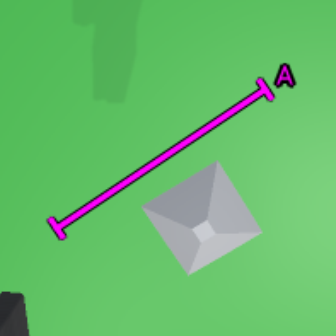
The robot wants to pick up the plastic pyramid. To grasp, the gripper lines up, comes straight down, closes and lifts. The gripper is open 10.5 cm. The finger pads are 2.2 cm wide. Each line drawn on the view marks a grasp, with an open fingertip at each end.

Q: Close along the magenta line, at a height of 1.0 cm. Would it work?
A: No
